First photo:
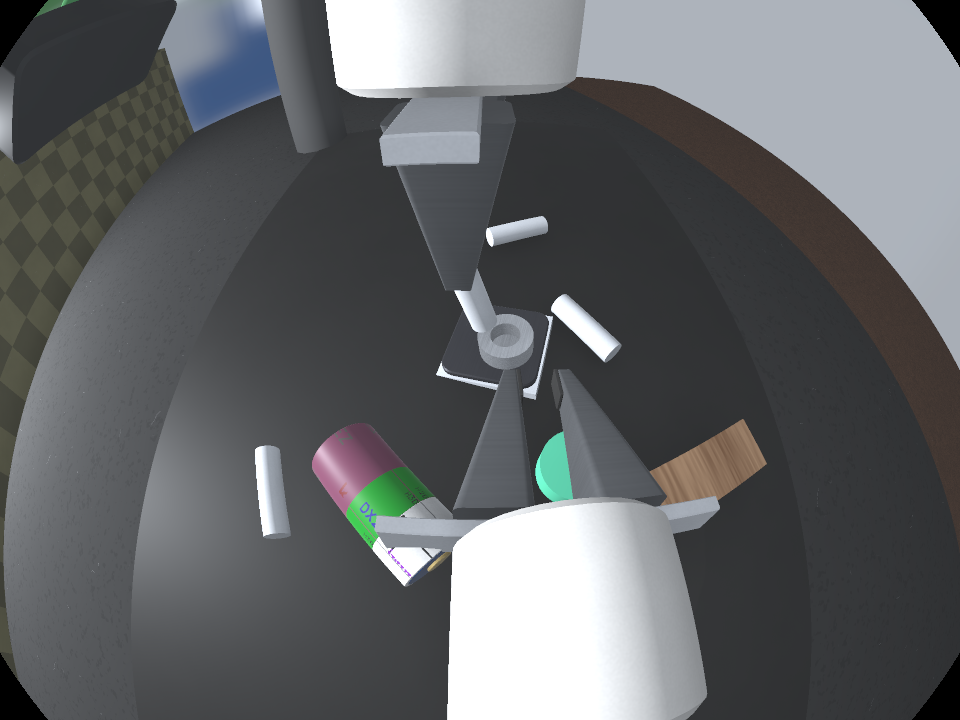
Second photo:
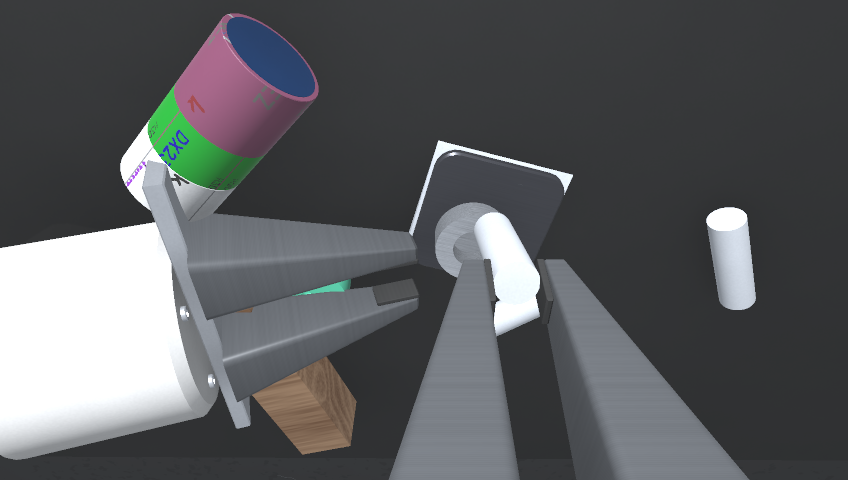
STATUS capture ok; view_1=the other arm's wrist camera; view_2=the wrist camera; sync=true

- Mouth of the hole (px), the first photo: (505, 334)
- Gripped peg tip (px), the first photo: (484, 322)
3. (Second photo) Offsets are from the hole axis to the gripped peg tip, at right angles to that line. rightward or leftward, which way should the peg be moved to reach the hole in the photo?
leftward
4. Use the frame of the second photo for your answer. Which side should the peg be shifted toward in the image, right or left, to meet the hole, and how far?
Left, 8 mm
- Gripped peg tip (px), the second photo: (492, 230)
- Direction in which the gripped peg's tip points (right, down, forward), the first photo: [0.29, 0.57, 0.76]
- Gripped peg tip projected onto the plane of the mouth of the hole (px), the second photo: (491, 225)
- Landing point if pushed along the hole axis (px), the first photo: (484, 326)
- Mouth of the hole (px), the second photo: (473, 249)
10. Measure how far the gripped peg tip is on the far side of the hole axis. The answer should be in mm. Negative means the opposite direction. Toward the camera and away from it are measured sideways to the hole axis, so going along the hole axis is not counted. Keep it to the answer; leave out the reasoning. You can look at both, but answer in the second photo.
-9
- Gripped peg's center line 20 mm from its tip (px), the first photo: (471, 293)
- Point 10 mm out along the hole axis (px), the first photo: (504, 321)
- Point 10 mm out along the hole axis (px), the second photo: (475, 264)
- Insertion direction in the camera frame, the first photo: [0.10, 0.57, 0.82]
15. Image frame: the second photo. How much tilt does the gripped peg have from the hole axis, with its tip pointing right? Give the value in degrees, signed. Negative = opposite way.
-4.1
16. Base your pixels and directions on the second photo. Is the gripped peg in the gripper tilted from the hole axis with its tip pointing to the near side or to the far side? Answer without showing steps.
Far side
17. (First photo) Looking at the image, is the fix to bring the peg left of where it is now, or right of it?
The fix is to bring it right.
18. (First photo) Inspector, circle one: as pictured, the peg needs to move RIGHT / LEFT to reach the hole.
Right
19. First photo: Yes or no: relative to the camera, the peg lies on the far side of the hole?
Yes
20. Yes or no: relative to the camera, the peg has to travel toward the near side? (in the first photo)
Yes
